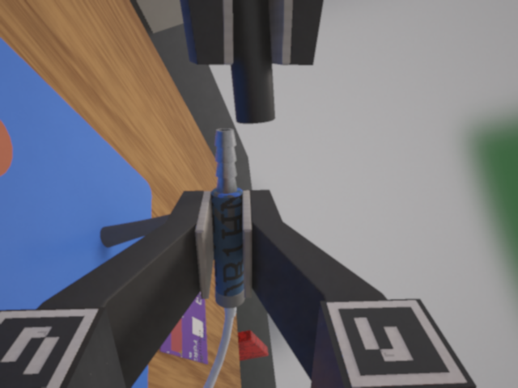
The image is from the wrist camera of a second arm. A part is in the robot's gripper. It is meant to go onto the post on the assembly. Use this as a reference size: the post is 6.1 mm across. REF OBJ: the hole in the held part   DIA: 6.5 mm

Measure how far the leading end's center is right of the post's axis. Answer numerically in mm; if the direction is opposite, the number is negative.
+8.6

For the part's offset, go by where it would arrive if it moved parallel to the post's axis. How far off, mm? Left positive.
-8.6 mm

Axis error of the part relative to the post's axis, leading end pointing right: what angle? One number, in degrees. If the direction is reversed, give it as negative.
+4.7

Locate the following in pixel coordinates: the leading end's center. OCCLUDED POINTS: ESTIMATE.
(255, 120)

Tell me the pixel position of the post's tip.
(224, 129)

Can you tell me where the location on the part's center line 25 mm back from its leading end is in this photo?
(247, 20)

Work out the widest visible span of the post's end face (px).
17 px

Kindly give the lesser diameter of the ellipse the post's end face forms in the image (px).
3 px

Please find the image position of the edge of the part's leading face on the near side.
(256, 123)

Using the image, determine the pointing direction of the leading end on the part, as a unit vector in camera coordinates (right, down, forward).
[0.08, 0.93, 0.37]

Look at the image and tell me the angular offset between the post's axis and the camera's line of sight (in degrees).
79.9°

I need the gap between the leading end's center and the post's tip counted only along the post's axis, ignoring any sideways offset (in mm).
2.3 mm

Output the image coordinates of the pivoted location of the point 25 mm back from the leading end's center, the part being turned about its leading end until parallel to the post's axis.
(255, 20)

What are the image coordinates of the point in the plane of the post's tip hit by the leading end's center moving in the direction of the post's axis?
(255, 128)
